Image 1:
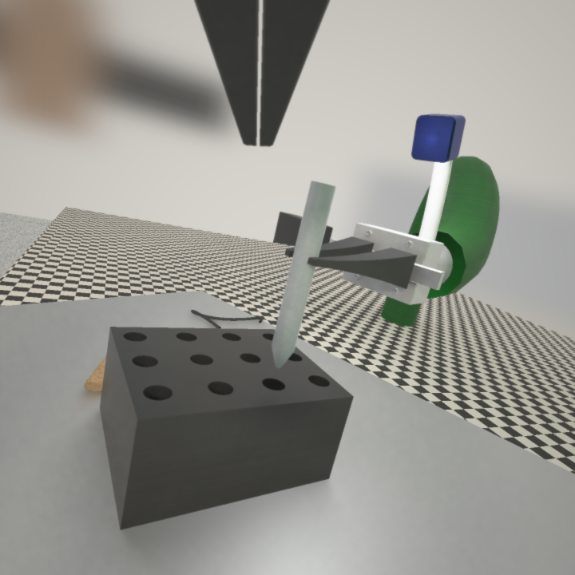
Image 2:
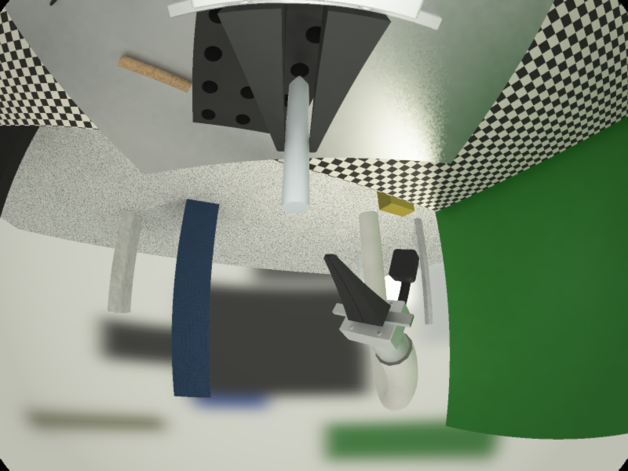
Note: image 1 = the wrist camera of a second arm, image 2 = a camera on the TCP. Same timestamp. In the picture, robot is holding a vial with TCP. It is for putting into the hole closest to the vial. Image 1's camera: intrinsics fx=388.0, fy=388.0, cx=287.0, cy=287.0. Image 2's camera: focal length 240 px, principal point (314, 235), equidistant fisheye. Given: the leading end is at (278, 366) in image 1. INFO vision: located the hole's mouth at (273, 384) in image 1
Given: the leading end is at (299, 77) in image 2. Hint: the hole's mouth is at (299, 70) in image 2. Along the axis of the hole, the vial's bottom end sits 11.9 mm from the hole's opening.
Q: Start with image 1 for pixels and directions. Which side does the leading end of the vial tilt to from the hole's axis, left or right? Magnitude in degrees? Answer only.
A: 0°
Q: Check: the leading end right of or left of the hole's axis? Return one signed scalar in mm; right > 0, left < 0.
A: 0.2
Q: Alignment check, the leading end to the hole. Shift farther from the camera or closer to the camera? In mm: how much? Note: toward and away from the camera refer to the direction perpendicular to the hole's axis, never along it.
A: closer, 0.3 mm
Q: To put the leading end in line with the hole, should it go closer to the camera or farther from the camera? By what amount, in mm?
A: closer, 0.3 mm
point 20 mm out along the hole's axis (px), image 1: (280, 355)
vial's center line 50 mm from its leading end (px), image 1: (297, 290)
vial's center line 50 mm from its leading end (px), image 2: (297, 120)
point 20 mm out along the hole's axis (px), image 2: (299, 83)
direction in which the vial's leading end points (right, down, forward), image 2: [-0.02, -0.95, 0.32]
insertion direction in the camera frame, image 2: [-0.01, -0.95, 0.32]
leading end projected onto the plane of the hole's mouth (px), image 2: (299, 70)
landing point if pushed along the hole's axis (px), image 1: (274, 384)
